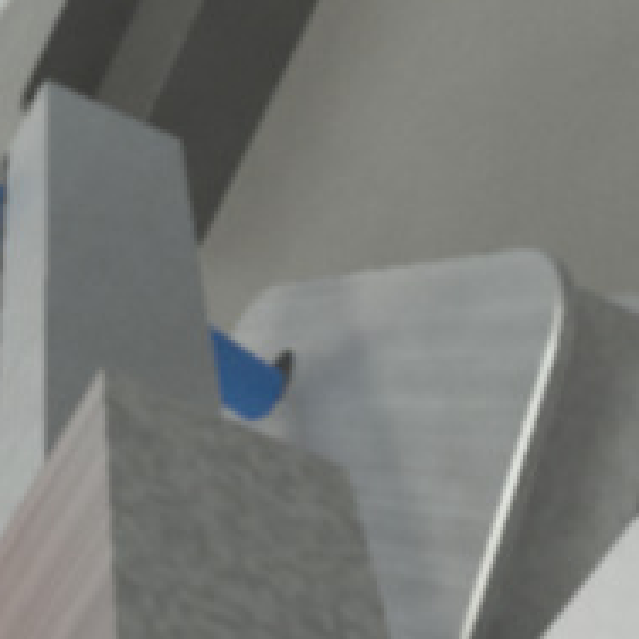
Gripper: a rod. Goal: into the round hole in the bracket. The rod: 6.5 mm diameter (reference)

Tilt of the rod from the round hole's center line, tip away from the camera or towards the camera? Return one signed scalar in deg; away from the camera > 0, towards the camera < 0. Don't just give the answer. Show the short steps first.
If it were straight, the rod would be seen about 69° from end-on
It's seen about 59° from end-on
Its rear end leans 69 - 59 = 10° towards the camera, so its tip points away from the camera
Final answer: 10
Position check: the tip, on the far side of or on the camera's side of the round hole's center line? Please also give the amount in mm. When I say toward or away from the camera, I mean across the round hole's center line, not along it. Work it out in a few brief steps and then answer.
Tip at x=264, y=397, round hole at x=278, y=379
Gap along the axis ≈ 1.7 mm
Pushed straight in, it lands at x=279, y=403
Its miss has a component of 9.8 px towards the camera
Scale that way ≈ 3.35 px/mm
Offset = 9.8 / 3.35 = 2.9 mm
Final answer: Camera's side, 2.9 mm
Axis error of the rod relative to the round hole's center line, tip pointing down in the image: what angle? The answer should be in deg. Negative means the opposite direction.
9
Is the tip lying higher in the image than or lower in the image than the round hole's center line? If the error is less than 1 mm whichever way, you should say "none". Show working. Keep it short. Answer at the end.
Tip at x=264, y=397, round hole at x=278, y=379
Gap along the axis ≈ 1.7 mm
Pushed straight in, it lands at x=279, y=403
Its miss has a component of 21.5 px down in the image
Scale that way ≈ 9.18 px/mm
Offset = 21.5 / 9.18 = 2.3 mm
Final answer: Lower
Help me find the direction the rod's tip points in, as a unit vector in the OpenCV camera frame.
[0.77, 0.54, 0.33]
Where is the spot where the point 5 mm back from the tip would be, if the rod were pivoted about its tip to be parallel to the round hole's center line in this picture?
x=224, y=380
